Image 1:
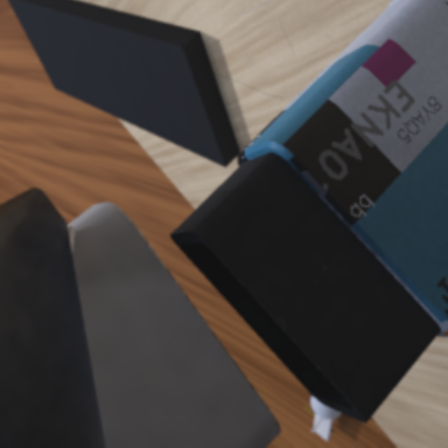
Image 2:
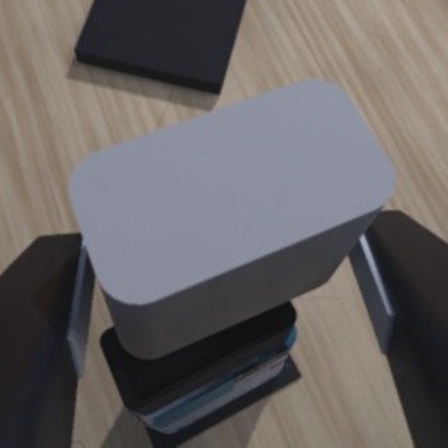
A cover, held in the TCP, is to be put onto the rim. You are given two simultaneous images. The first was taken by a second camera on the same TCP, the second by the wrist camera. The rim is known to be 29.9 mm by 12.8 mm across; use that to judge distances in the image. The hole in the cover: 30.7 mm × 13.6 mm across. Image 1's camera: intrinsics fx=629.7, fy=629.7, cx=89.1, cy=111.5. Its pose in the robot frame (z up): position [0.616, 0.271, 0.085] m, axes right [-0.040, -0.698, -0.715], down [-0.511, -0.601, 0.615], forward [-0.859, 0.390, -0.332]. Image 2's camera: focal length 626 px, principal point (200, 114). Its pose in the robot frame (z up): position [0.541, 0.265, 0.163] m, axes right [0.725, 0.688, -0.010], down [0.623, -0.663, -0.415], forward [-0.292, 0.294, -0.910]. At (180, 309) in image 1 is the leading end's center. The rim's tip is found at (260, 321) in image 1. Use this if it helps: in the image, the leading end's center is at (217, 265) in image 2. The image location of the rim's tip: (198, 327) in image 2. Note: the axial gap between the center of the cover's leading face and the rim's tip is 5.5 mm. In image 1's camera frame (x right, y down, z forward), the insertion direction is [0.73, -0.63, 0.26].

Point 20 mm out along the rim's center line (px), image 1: (148, 444)
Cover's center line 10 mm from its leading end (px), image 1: (122, 359)
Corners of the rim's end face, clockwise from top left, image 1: (166, 234), (194, 230), (373, 426), (318, 402)
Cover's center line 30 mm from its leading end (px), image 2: (233, 184)
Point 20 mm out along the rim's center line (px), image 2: (191, 300)
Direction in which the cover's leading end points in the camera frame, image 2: [-0.04, 0.51, 0.86]
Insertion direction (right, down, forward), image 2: [0.05, 0.48, 0.88]
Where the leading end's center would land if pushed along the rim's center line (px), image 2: (218, 274)
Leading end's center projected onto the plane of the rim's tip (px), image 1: (208, 280)

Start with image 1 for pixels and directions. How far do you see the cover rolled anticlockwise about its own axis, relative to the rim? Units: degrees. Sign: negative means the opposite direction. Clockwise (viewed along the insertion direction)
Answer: -3

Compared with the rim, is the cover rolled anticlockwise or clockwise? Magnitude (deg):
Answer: Clockwise, 3°

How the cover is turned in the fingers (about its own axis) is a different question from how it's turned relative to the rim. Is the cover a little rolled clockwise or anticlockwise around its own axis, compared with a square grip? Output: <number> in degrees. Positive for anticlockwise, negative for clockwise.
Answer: 19

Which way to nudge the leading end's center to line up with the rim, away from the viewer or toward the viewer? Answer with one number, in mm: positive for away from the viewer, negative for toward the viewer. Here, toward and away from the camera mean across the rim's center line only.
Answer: -3.9

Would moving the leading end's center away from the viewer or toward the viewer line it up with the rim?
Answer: Toward

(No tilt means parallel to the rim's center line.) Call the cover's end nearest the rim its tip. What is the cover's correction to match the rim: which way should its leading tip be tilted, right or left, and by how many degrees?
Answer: Left, 5 degrees

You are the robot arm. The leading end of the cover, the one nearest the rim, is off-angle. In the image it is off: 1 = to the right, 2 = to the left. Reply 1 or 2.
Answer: 1

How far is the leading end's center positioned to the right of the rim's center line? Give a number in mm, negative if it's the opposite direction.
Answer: -8.1

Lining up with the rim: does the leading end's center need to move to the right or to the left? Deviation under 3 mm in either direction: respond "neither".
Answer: Right

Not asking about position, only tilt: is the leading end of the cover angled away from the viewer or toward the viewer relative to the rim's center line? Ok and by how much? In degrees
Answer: Away, 1°

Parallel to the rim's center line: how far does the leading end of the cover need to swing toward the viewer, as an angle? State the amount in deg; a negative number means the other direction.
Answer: 1

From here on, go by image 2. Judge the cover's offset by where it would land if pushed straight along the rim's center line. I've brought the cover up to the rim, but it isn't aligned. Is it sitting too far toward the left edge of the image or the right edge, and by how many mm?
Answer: The right edge, 3.2 mm

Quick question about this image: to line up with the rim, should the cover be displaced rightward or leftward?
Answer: It should be displaced leftward.
